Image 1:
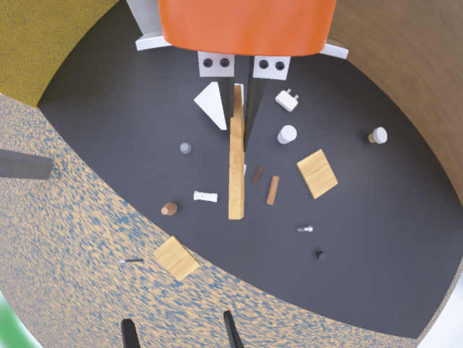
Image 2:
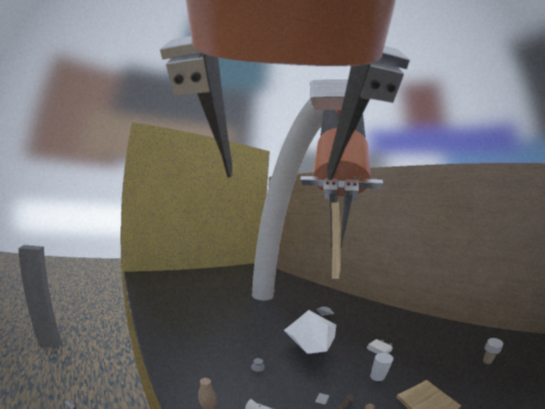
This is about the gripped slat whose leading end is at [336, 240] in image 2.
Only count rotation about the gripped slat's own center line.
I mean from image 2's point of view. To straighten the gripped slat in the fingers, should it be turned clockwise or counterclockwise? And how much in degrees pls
clockwise, 6°

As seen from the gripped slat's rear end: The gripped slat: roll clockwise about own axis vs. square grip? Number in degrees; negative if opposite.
6

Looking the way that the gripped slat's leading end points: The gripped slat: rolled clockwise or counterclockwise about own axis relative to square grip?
clockwise

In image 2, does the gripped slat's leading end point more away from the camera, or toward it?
toward

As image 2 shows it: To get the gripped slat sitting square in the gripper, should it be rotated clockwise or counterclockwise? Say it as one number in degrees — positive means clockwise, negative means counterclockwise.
6
